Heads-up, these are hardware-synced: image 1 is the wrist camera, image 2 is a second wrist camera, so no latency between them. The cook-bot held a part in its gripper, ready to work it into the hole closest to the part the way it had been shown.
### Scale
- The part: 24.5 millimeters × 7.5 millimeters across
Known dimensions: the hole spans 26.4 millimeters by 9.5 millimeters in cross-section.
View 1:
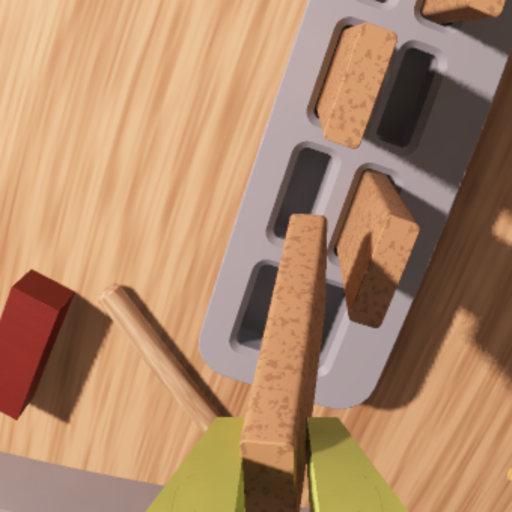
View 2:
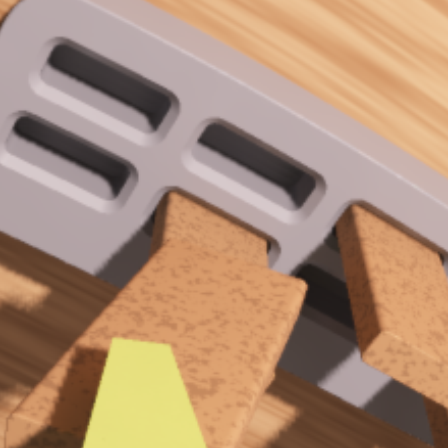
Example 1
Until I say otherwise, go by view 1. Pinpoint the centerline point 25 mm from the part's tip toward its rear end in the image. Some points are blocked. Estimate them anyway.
[295, 342]

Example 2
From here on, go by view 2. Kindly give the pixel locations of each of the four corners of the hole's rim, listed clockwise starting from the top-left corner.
[210, 122], [321, 184], [296, 219], [186, 159]

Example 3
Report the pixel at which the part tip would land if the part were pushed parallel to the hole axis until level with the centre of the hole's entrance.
[232, 172]

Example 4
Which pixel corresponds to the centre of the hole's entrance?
[254, 171]

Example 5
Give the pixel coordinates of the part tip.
[232, 278]

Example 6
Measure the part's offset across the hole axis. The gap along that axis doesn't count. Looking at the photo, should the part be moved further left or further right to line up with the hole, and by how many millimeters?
Further right, 4.6 mm

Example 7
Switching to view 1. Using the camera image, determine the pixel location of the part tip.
[308, 264]

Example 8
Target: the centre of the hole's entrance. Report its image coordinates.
[302, 198]

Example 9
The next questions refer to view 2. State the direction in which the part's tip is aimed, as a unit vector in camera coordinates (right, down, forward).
[0.27, -0.53, 0.80]

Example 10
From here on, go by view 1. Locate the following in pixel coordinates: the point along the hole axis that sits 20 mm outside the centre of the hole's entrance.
[303, 216]

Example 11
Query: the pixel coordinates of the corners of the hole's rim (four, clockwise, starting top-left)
[301, 146], [335, 157], [303, 248], [270, 237]

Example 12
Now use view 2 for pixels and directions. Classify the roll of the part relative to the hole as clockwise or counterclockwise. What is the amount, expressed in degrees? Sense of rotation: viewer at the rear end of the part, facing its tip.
counterclockwise, 18 degrees

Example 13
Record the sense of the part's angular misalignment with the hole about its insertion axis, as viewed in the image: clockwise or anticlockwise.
anticlockwise

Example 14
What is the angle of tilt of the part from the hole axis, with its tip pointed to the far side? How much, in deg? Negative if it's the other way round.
+9

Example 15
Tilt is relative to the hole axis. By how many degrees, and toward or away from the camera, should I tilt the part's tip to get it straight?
9 degrees, toward the camera.

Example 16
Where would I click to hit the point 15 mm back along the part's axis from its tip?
[208, 313]

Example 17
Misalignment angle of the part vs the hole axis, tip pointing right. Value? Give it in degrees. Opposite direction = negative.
+13

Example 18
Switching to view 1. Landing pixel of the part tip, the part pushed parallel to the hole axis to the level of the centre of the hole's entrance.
[306, 214]
